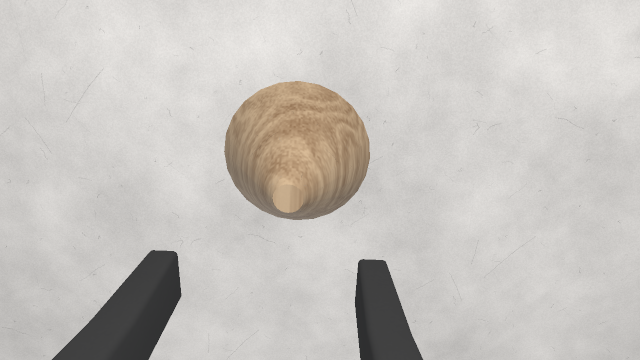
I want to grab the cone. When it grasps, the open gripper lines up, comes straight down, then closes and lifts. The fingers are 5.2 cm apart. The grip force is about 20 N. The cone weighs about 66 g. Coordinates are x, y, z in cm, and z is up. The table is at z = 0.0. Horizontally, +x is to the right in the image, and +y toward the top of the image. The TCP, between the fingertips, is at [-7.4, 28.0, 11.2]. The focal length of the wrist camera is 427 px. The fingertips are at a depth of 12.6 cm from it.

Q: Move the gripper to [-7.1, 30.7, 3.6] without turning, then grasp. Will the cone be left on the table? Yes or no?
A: Yes

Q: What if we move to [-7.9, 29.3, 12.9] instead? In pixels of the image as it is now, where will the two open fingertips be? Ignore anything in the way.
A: [130, 269] and [340, 278]

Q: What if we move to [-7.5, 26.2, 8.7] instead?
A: [205, 277] and [348, 283]

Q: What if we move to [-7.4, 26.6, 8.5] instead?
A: [208, 263] and [350, 269]

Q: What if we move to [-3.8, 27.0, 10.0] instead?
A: [305, 278] and [463, 285]

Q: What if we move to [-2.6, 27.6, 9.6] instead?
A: [340, 259] and [497, 266]

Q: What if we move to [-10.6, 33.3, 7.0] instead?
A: [106, 70] and [258, 77]
